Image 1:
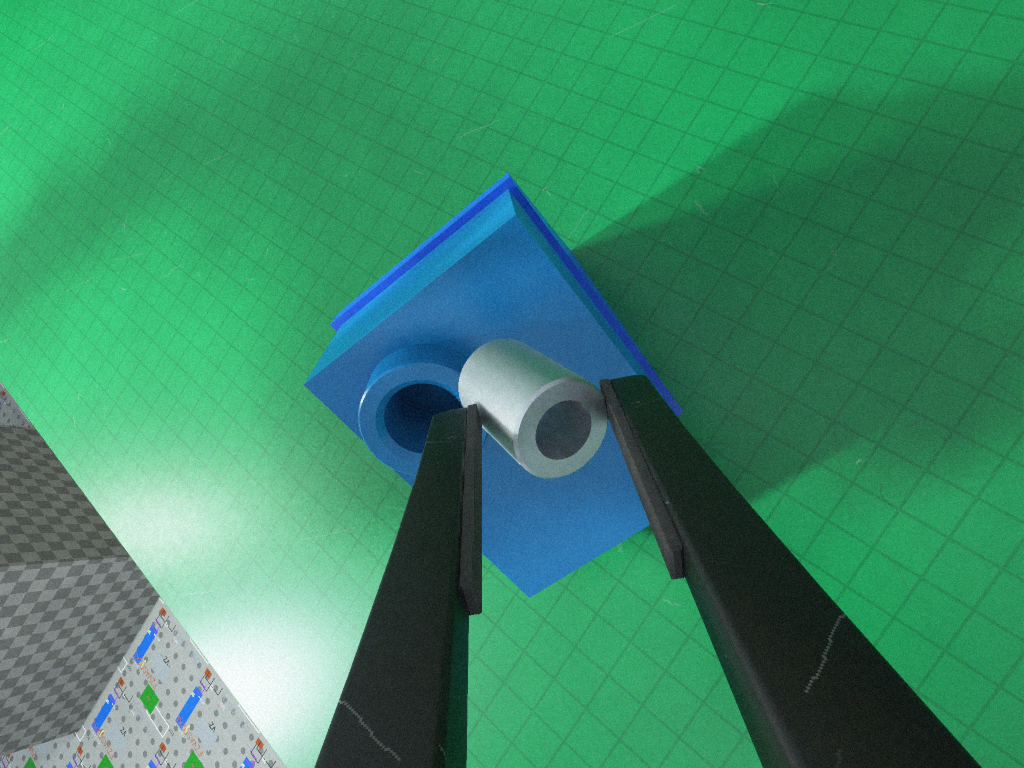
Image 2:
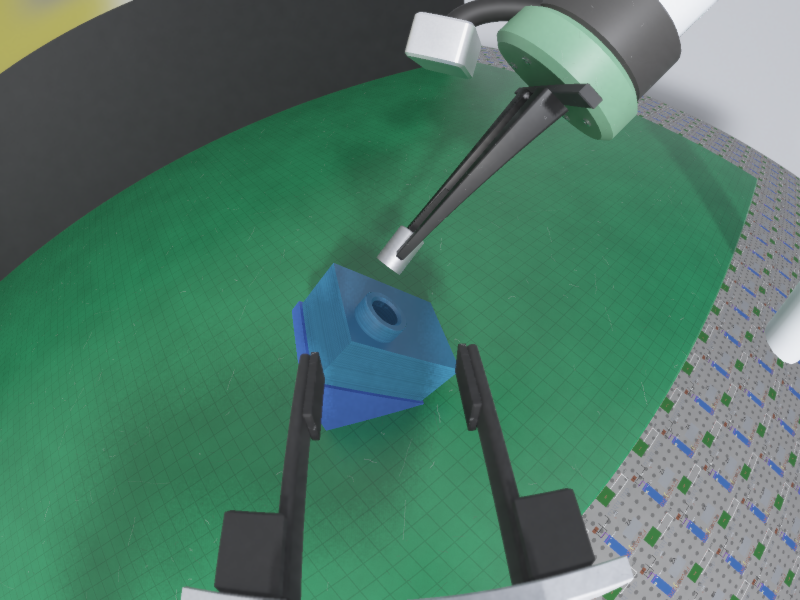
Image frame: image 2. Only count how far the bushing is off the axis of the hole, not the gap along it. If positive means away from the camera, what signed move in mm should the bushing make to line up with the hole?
-15.9 mm

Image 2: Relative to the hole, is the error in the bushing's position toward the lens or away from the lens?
Away from the lens

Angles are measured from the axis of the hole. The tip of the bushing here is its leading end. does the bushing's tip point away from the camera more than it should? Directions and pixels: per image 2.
no

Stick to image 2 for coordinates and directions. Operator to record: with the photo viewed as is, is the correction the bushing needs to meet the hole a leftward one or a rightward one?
Rightward
